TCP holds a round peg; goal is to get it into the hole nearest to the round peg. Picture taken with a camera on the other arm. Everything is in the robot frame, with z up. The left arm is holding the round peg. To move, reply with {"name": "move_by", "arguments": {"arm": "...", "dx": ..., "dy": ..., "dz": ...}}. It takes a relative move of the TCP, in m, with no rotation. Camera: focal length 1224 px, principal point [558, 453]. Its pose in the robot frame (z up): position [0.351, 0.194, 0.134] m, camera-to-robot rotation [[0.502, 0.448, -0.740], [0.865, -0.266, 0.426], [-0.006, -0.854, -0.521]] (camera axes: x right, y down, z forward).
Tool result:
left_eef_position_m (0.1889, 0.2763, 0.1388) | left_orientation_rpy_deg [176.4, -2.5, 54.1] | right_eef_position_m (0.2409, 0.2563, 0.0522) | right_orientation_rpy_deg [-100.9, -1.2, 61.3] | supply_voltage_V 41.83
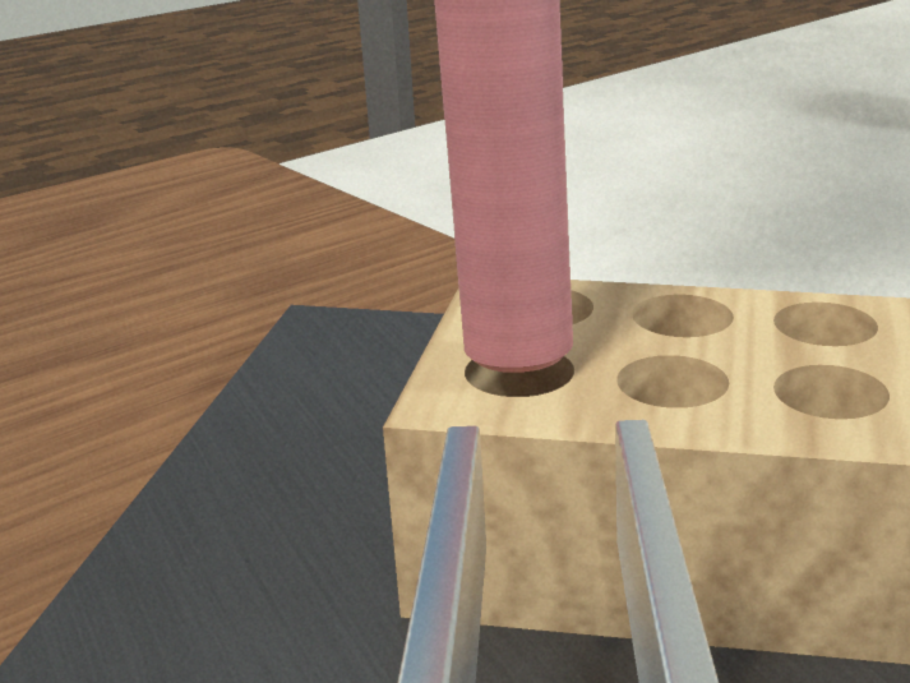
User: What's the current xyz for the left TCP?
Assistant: (0.1889, 0.2763, 0.1388)
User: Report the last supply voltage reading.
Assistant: 41.83 V
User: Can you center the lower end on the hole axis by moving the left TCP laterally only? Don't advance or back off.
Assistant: {"name": "move_by", "arguments": {"arm": "left", "dx": 0.0001, "dy": -0.0001, "dz": 0.0000}}
